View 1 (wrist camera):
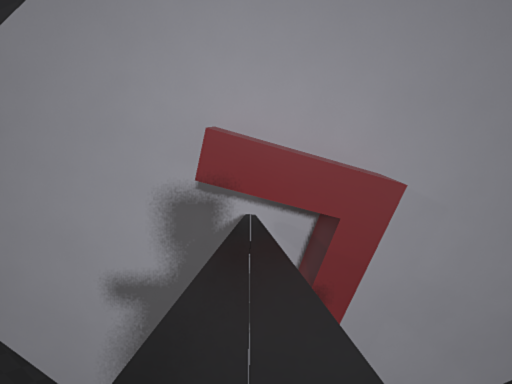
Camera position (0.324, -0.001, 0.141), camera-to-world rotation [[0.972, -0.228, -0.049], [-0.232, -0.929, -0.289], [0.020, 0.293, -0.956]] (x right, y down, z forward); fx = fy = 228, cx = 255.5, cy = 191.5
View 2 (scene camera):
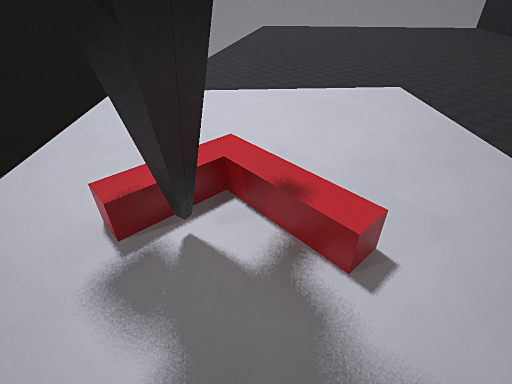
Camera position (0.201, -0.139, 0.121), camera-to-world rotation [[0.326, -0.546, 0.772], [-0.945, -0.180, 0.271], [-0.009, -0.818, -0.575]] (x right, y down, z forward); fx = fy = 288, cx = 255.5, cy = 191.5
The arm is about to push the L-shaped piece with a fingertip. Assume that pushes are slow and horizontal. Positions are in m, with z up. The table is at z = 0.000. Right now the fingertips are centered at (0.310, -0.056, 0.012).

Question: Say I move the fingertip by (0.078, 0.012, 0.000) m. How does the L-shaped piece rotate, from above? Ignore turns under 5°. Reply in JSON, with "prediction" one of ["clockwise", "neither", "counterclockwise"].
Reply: {"prediction": "clockwise"}

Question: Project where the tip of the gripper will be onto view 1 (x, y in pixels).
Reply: (375, 171)

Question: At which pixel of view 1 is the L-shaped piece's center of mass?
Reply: (310, 234)

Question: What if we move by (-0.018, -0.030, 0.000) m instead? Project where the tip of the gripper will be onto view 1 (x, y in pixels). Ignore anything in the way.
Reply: (234, 266)

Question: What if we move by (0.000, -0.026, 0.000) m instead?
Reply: (259, 254)

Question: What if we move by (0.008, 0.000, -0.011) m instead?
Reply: (262, 209)

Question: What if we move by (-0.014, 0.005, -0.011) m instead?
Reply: (227, 210)
